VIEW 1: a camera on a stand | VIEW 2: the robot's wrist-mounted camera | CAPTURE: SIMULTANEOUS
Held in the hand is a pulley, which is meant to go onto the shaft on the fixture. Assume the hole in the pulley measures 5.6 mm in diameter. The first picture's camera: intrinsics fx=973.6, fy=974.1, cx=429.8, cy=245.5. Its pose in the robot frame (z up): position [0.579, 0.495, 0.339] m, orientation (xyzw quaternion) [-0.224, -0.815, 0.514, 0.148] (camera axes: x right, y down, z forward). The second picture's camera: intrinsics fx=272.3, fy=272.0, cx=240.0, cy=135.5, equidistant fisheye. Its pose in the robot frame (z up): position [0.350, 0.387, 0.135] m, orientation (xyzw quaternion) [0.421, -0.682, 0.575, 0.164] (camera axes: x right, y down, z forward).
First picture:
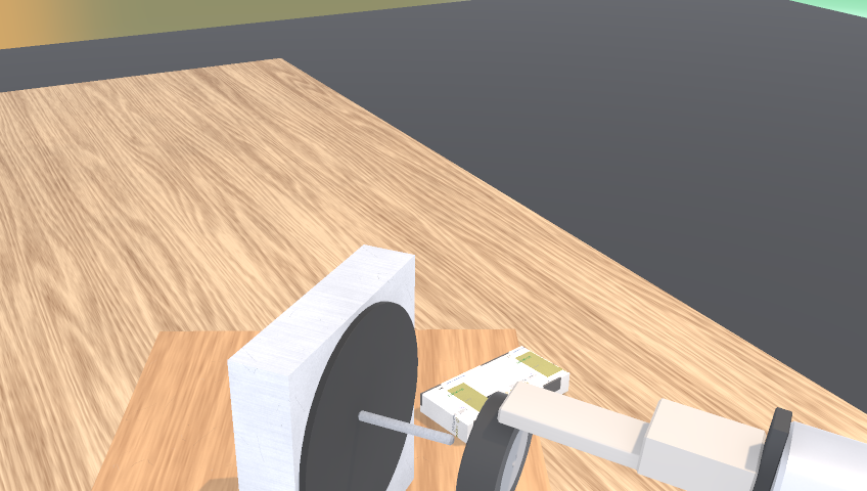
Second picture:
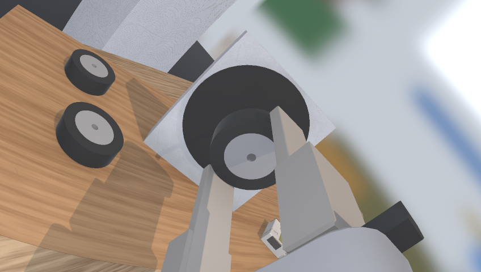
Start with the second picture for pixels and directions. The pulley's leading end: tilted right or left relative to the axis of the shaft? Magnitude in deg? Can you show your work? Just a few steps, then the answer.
Leading end at (251, 143)
10 mm back along its center line: (251, 152)
If it were straight, that would be at (252, 151)
The difference has a component of 1.2 px left
At about 1.63 px/mm, that's 1.2 / 1.63 = 0.7 mm
Its back end leans asin(0.7 / 10) = 4° that way, so its leading end points right
So: 4 degrees right
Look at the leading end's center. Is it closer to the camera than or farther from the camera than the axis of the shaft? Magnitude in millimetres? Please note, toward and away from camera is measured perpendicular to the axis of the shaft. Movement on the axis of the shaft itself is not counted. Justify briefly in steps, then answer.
The second picture: leading end at (251, 143), shaft at (251, 140)
The first picture: leading end at (478, 448), shaft at (453, 440)
Let g be the gap along the axis, d the offset away from the second picture's camera, and s the offset to the right in the second picture
s ≈ -0.2 mm
In the second picture it looks 2.3 mm out along the axis: 0.45 g + 0.89 d = 2.3
In the first picture it looks 11.1 mm out along the axis: 0.96 g + 0.29 d - 0.01 s = 11.1
Solving: g = 12.7 mm, d = -3.8 mm
So: 3.8 mm closer
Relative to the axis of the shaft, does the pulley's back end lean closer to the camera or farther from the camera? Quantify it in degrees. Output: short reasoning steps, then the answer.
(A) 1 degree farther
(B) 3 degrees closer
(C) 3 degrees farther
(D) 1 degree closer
Leading end at (251, 143)
10 mm back along its center line: (251, 152)
If it were straight, that would be at (252, 151)
The difference has a component of 0.7 px farther from the camera
At about 1.42 px/mm, that's 0.7 / 1.42 = 0.5 mm
Its back end leans asin(0.5 / 10) = 3° that way, so its leading end points closer to the camera
So: C
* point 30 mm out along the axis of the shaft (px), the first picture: (519, 458)
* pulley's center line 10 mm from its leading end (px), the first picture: (500, 456)
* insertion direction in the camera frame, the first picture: [-0.92, -0.18, 0.36]
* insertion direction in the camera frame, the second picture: [-0.03, -0.43, 0.90]
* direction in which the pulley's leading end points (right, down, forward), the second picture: [0.04, -0.48, 0.88]
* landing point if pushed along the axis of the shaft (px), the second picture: (250, 135)
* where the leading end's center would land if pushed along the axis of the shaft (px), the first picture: (450, 440)
